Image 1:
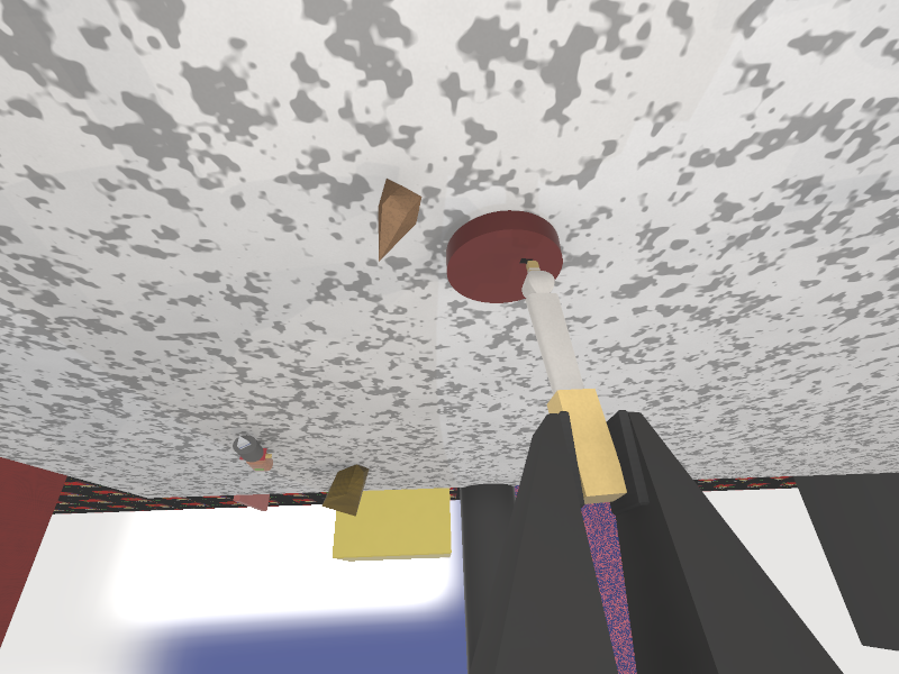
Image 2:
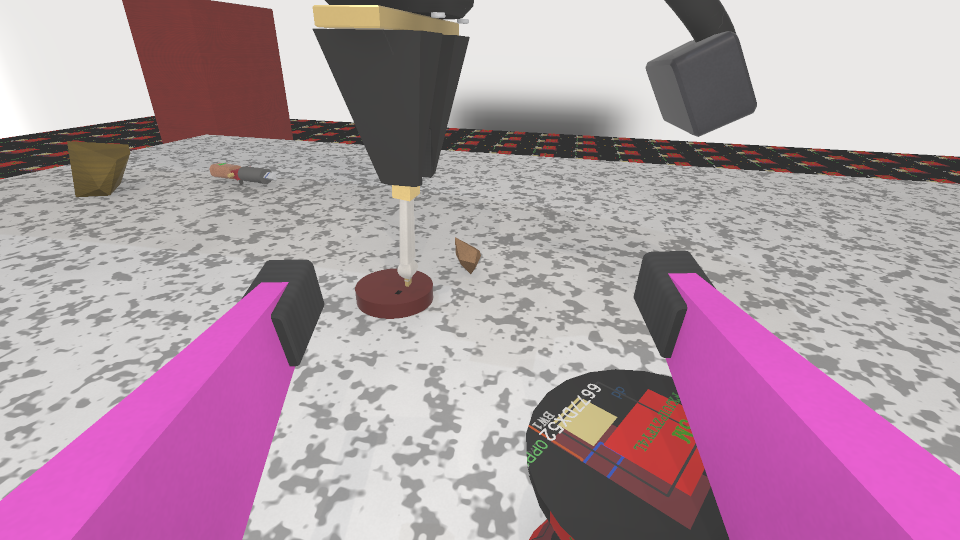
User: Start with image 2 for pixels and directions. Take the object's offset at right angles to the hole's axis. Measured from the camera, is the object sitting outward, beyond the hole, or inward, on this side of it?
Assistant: Inward
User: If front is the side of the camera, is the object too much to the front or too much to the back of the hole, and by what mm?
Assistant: Too much to the front, 2.3 mm.
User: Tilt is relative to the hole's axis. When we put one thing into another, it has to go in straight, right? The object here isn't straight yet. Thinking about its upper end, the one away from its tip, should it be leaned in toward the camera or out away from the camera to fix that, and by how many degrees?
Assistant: Out away from the camera, 6 degrees.
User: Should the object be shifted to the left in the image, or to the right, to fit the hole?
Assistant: It should be shifted to the left.
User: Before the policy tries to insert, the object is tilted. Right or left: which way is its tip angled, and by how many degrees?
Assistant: Left, 2 degrees
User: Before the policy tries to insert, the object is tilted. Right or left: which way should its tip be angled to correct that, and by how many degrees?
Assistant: Right, 2 degrees
